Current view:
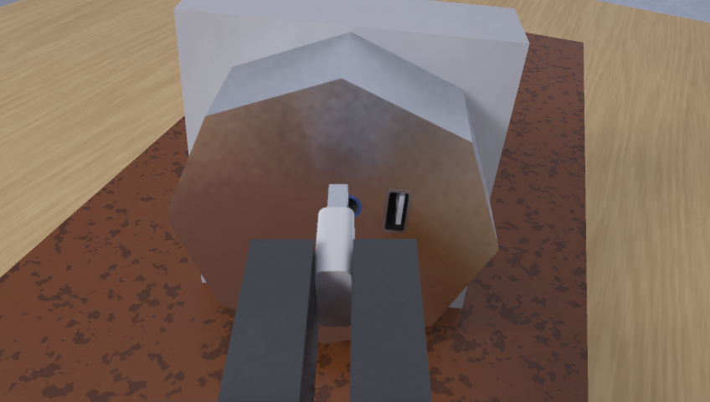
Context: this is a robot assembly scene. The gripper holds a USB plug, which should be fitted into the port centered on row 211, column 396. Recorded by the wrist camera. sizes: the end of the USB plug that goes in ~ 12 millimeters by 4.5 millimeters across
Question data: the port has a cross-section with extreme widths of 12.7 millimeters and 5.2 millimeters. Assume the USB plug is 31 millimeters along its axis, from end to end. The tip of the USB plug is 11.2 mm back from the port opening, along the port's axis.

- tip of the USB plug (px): (339, 202)
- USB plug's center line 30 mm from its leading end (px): (334, 296)
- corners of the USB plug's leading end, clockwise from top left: (329, 183), (347, 183), (348, 221), (331, 221)
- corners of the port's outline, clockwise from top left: (389, 191), (409, 193), (403, 231), (384, 229)
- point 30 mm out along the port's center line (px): (395, 291)
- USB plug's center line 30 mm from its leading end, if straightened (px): (326, 289)
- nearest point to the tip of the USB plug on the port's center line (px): (396, 238)
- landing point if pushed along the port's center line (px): (342, 177)
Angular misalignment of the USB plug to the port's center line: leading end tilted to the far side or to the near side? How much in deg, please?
near side, 3°
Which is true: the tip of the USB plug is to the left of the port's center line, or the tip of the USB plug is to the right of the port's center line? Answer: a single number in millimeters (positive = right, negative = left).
-14.8
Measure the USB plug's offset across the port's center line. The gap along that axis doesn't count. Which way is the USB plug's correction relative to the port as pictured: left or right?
Right
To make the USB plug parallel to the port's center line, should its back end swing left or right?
left
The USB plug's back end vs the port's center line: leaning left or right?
right
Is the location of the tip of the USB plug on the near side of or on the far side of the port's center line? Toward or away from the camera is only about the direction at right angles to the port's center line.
near side
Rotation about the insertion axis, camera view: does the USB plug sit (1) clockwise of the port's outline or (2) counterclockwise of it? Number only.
2
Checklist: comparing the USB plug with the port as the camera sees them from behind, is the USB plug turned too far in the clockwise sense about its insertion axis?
No
